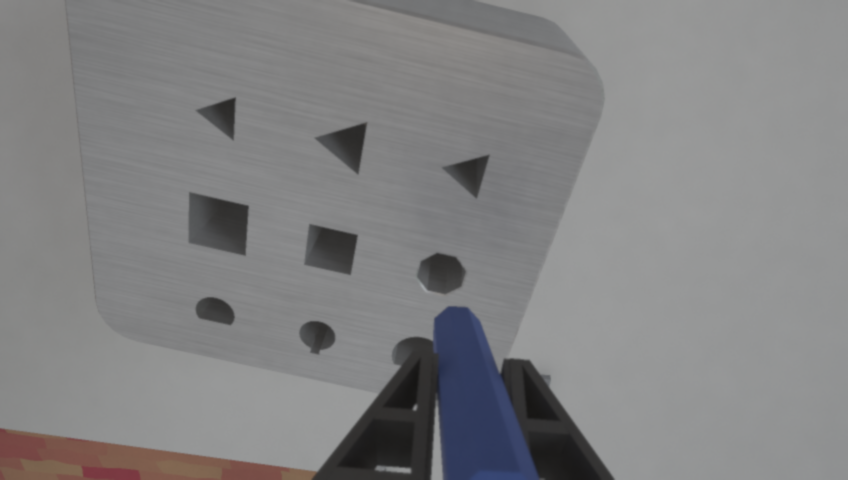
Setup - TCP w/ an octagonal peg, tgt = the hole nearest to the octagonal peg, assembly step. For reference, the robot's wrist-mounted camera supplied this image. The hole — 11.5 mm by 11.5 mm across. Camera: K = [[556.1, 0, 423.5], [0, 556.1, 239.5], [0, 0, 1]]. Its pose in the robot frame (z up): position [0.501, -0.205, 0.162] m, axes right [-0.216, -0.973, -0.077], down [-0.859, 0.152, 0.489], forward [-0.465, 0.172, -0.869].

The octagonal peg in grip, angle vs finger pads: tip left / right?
left
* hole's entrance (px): (441, 274)
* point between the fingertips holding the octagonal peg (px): (467, 377)
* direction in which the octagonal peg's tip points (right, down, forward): [-0.01, -0.14, 0.99]
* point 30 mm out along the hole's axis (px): (433, 355)
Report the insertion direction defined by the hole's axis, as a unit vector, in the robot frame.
[0.00, 0.00, -1.00]
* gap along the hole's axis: 20 mm
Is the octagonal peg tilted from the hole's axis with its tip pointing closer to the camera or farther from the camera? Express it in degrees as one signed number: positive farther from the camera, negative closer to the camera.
21
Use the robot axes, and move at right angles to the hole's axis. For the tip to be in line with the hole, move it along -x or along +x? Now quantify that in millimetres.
1 mm +x
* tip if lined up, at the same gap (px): (436, 326)
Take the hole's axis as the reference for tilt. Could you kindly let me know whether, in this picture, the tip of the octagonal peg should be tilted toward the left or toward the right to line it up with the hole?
The tip should be tilted toward the right.
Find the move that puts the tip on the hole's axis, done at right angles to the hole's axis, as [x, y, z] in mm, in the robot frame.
[1.4, 4.1, 0.0]
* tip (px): (456, 328)
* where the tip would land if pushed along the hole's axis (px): (458, 277)
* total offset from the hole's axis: 4 mm
